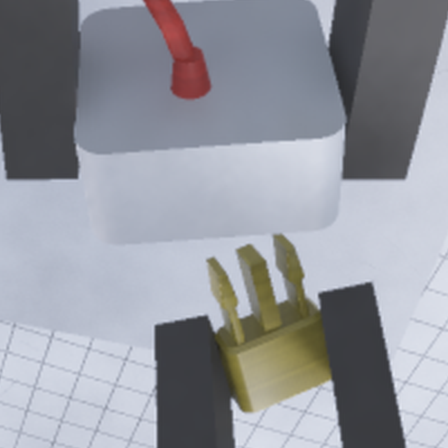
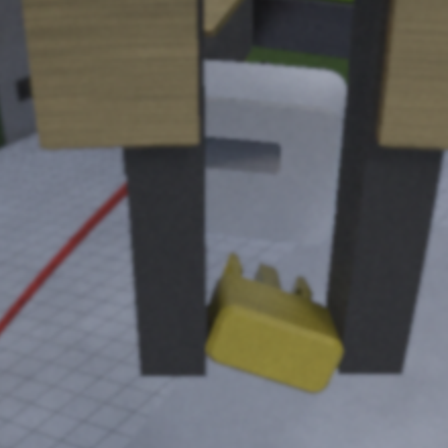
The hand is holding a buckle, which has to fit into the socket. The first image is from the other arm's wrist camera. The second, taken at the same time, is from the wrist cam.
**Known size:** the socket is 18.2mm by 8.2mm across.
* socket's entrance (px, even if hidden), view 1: (197, 181)
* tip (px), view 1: (250, 252)
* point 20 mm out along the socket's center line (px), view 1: (203, 262)
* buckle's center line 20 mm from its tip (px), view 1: (270, 335)
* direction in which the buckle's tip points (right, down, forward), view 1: [-0.27, -0.84, -0.47]
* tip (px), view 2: (261, 282)
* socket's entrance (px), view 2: (239, 155)
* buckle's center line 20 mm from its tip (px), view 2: (268, 320)
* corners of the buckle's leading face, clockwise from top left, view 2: (230, 251), (305, 277), (291, 311), (216, 286)
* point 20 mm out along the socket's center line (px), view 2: (224, 203)
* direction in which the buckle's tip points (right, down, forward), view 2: [0.01, -0.49, 0.87]
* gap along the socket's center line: 31 mm
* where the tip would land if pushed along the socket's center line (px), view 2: (279, 200)
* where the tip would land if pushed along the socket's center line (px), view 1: (247, 133)
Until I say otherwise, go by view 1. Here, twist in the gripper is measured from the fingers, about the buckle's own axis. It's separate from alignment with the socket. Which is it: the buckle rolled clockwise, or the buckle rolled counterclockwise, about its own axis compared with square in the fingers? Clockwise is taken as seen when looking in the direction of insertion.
clockwise
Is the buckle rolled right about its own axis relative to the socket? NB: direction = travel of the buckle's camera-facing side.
yes
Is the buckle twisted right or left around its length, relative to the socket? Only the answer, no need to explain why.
right
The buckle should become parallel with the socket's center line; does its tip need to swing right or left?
right
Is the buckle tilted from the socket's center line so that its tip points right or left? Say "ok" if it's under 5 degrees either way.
left
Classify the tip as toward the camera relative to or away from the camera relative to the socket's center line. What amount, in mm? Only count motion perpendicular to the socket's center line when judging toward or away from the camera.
11 mm away
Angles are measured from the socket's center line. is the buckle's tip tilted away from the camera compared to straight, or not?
yes
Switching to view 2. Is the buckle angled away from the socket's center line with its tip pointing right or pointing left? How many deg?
7 degrees left
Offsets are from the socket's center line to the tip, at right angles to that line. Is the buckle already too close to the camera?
No
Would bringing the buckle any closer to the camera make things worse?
No
